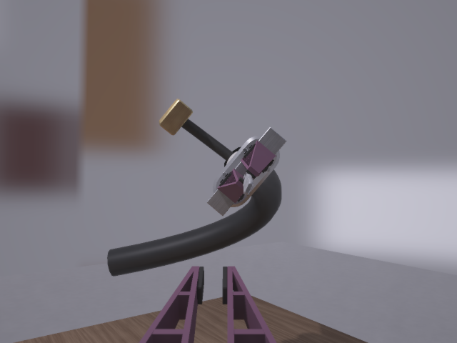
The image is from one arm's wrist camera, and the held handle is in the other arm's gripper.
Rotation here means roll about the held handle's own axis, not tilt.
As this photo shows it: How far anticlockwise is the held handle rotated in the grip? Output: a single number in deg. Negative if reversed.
+16

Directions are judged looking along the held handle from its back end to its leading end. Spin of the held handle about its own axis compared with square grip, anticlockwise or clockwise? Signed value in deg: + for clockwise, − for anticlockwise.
+16

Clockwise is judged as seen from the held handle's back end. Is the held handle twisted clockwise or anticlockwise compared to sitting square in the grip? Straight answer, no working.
Clockwise
